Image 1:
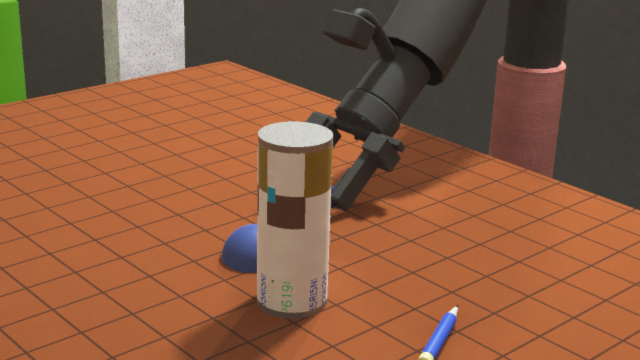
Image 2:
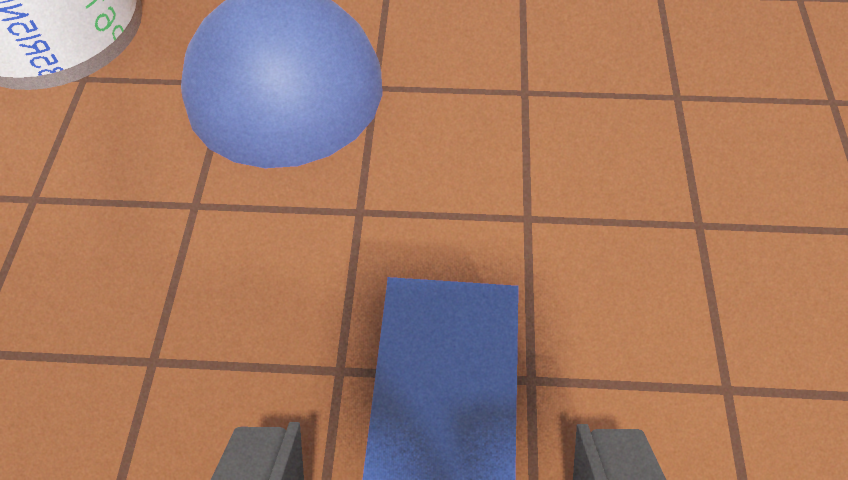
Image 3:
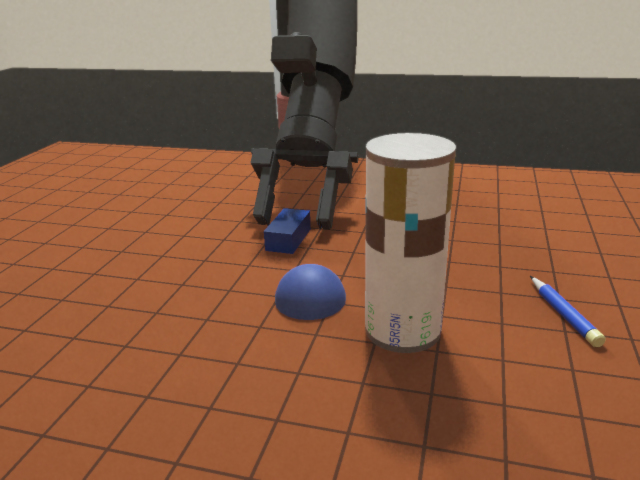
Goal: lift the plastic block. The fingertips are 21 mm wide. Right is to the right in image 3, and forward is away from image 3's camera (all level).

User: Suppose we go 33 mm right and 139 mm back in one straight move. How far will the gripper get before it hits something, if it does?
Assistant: About 22 mm
